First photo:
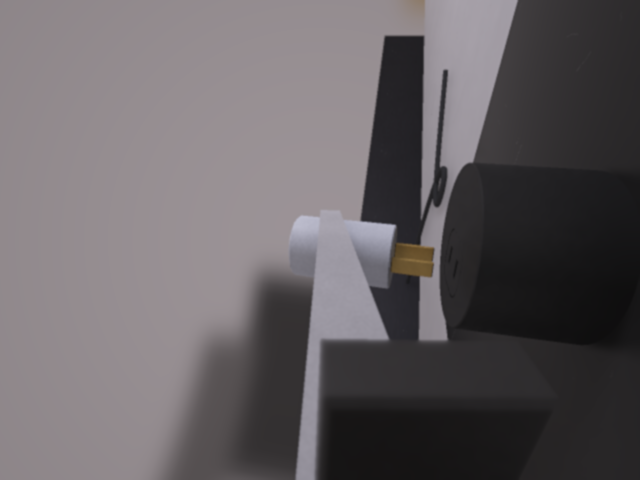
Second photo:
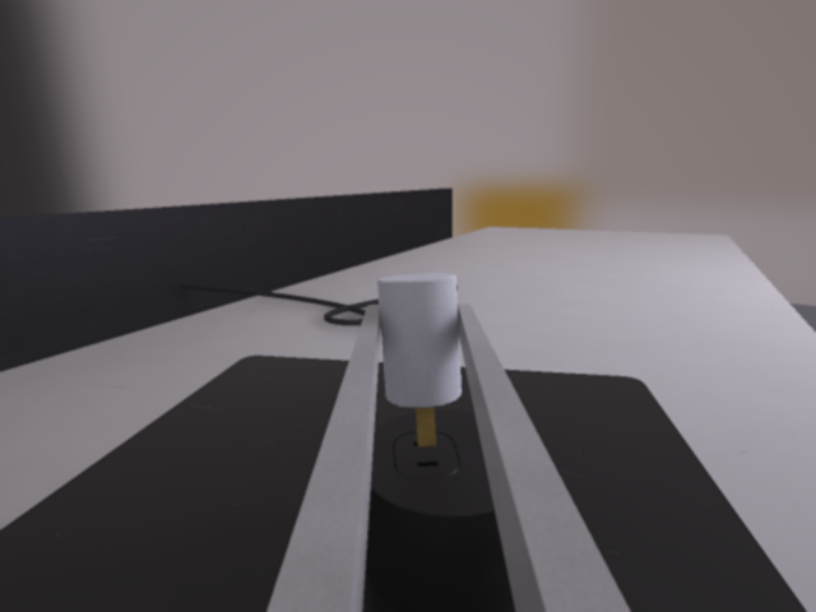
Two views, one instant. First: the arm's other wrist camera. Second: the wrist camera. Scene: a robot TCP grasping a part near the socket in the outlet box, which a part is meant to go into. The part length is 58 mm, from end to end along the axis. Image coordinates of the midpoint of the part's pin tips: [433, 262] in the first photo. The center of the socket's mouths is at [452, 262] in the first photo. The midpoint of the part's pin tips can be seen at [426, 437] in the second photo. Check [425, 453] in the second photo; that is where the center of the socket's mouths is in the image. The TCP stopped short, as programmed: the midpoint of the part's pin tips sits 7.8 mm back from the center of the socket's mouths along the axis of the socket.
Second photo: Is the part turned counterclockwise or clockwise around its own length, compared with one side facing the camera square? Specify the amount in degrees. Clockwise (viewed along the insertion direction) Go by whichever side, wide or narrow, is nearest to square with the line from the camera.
Counterclockwise, 1.3 deg
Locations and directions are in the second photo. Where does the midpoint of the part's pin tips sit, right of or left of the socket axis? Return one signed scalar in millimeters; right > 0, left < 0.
0
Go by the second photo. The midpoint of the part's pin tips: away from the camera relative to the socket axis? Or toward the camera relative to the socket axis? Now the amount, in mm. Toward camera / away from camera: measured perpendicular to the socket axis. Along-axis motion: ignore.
Toward, 2 mm
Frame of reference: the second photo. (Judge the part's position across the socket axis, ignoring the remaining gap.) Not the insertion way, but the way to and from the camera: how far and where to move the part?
2 mm farther from the camera
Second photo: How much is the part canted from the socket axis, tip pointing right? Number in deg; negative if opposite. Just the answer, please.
2.6
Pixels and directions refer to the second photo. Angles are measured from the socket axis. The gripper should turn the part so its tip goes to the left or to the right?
So the tip goes to the left.
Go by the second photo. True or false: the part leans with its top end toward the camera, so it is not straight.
False
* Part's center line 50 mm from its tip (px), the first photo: [316, 247]
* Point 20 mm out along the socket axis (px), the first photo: [402, 256]
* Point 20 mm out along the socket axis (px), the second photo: [425, 404]
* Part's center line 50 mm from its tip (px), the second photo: [418, 300]
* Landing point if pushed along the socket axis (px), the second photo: [426, 456]
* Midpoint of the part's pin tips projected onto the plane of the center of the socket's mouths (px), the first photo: [453, 264]
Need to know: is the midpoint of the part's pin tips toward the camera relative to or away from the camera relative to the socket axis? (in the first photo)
Toward
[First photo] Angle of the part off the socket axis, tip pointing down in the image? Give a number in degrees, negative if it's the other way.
1.2
